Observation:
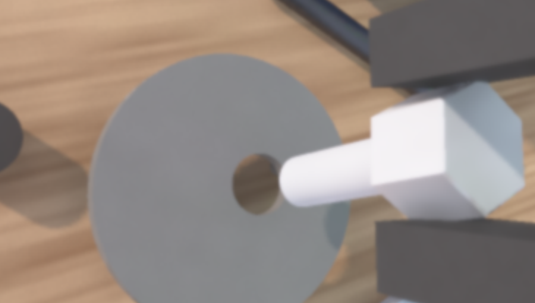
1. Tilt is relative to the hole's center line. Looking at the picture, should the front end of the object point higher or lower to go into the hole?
higher
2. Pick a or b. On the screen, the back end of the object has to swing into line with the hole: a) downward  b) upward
a
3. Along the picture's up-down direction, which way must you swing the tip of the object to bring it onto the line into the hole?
Upward
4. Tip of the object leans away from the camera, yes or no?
No
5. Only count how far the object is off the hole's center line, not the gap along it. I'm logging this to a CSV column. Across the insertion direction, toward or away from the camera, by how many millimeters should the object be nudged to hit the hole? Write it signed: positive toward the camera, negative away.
5.2
